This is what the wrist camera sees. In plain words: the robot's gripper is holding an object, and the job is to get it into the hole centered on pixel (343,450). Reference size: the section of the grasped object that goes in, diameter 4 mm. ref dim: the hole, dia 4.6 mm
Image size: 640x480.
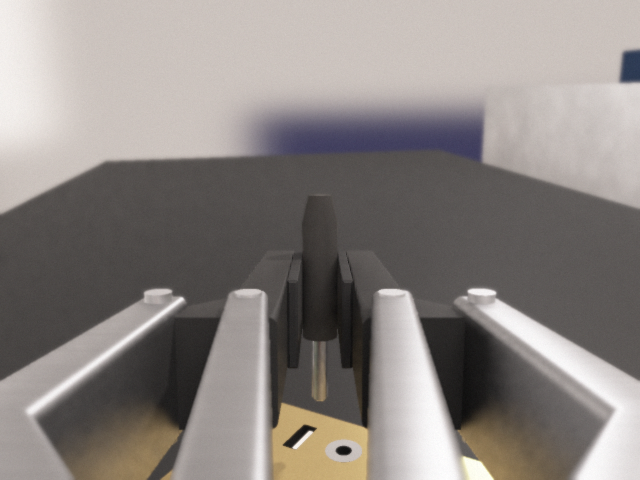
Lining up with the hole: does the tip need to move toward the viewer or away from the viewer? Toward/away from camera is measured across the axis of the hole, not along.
toward

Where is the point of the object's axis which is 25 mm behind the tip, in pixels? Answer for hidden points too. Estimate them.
(319, 310)

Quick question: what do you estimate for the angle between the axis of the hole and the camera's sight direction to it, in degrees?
55°

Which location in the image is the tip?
(319, 399)

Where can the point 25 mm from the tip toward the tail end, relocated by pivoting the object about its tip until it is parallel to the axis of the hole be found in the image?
(318, 314)

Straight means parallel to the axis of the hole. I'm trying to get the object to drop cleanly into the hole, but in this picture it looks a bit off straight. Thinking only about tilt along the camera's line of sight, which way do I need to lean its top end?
Toward the camera

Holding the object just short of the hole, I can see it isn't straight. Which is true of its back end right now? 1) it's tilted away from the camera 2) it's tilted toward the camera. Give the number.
1

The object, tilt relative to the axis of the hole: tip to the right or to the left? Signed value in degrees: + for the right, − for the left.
-1

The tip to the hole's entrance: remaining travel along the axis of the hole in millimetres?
16 mm

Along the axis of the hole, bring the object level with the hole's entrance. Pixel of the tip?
(321, 448)

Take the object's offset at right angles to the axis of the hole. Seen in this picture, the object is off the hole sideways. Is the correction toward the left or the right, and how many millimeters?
Toward the right, 6 mm

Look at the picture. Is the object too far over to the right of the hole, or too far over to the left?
left
